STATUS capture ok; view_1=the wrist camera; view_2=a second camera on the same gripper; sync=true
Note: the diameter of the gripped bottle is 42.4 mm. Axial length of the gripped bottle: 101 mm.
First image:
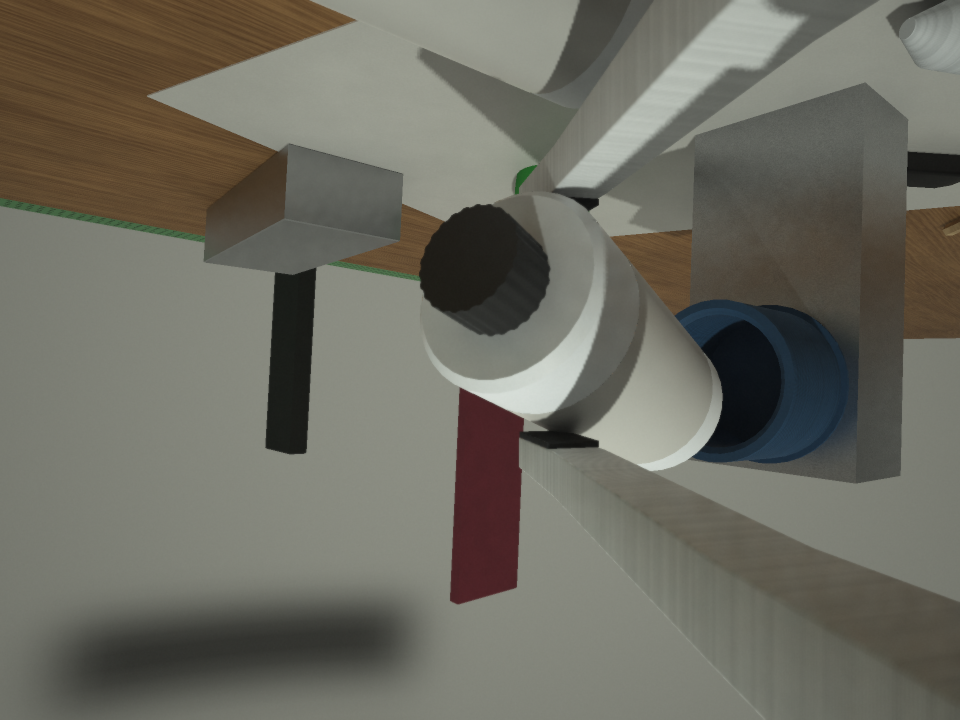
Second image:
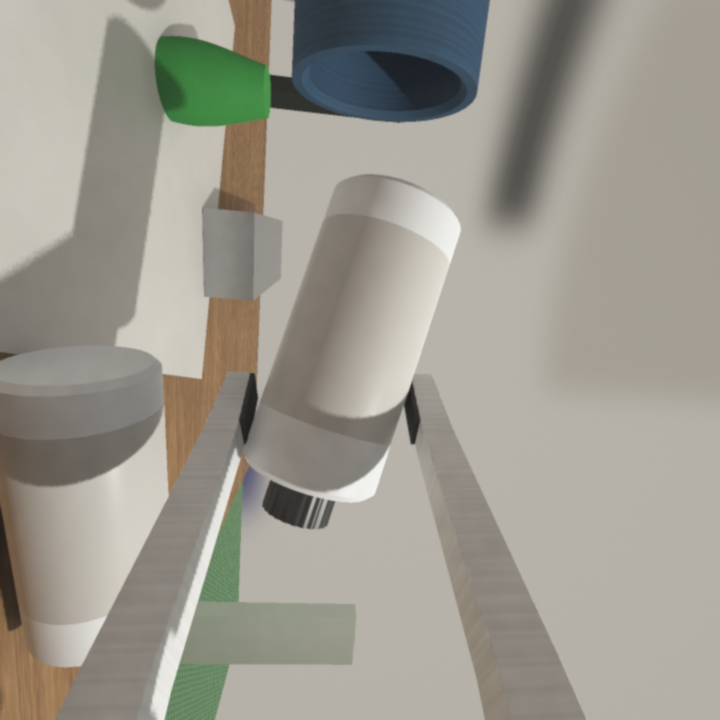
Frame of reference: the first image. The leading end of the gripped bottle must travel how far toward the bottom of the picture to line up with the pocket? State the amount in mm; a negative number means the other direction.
-7.8

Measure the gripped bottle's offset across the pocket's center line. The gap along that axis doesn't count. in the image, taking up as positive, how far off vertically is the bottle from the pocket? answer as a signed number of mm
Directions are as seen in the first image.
-7.8 mm

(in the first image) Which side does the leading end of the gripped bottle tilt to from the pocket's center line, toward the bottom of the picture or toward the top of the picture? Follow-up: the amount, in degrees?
Down, 15 degrees

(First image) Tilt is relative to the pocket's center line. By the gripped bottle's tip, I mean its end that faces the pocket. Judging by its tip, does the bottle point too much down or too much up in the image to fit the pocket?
down

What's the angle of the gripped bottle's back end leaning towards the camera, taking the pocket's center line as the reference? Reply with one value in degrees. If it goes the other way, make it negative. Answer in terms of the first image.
16

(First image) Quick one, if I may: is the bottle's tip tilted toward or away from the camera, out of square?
Away

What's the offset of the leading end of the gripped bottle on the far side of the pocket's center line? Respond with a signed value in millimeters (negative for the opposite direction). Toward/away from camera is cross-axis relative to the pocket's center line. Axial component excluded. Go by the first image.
0.3

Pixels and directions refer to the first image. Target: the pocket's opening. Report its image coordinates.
[711, 380]

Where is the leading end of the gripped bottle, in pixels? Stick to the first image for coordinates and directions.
[651, 402]

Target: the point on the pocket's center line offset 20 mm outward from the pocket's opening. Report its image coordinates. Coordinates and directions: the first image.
[677, 378]

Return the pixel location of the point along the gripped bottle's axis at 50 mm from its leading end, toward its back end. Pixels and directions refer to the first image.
[583, 349]

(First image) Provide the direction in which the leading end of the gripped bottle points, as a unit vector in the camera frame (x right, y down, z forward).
[0.54, 0.31, 0.78]

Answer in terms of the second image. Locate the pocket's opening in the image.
[383, 91]

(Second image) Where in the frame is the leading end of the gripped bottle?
[397, 209]

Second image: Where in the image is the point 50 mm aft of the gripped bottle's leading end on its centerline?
[348, 356]

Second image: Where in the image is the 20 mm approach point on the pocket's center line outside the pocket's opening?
[377, 163]

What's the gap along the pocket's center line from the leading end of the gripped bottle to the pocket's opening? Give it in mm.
32.8 mm

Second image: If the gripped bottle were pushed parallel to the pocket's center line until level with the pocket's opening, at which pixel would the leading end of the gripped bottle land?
[409, 95]

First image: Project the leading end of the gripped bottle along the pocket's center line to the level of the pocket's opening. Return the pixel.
[710, 403]

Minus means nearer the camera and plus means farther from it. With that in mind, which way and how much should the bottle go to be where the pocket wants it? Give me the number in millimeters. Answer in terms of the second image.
-1.2 mm

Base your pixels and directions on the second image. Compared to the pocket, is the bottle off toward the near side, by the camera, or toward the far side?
Toward the far side, 1.2 mm.
